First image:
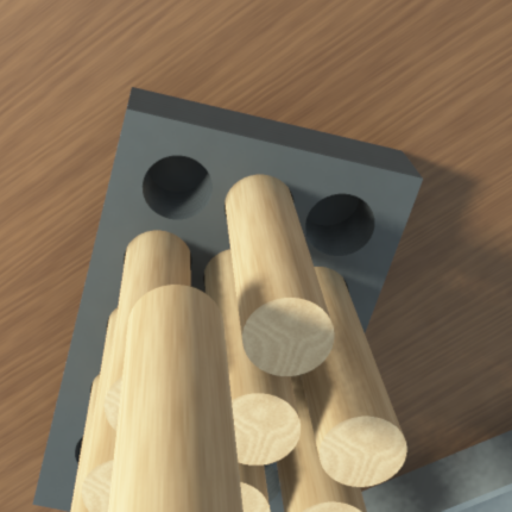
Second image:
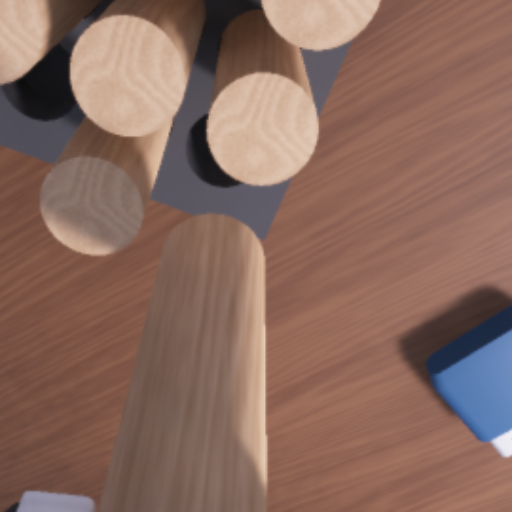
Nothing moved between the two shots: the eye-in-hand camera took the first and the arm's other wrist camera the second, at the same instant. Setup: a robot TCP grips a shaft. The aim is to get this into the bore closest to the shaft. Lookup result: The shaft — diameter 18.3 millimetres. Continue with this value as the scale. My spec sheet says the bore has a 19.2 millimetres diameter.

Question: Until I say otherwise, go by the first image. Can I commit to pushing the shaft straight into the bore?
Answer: Yes. It's lined up and straight, so guide it straight in.
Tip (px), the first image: [175, 326]
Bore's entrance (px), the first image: [177, 187]
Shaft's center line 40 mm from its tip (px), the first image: [175, 502]
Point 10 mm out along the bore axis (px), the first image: [177, 204]
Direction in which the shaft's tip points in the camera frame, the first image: [0.00, -0.28, 0.96]
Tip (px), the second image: [212, 262]
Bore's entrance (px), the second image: [224, 149]
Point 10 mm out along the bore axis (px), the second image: [222, 163]
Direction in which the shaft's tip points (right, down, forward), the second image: [0.04, -0.59, 0.81]
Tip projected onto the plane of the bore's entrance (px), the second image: [223, 149]
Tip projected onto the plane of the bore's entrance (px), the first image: [177, 188]
